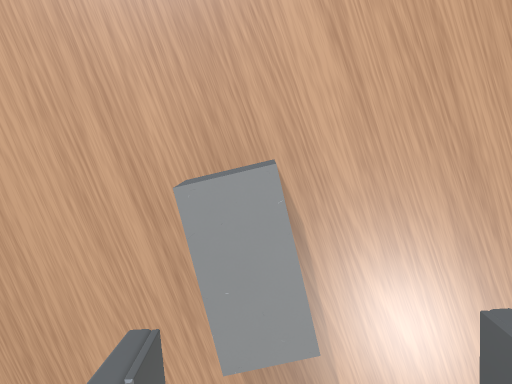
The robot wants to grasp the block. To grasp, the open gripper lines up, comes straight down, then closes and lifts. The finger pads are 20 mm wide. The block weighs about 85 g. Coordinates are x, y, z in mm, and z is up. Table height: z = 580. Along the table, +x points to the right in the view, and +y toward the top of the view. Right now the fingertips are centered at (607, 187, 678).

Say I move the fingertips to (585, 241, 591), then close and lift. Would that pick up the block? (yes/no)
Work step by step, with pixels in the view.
Open fingertips: (157, 133) and (328, 121)
Their height above the table: 11 mm
Way in: clear.
Between the pads: nothing. They close 5 mm to the side of it.
Answer: no
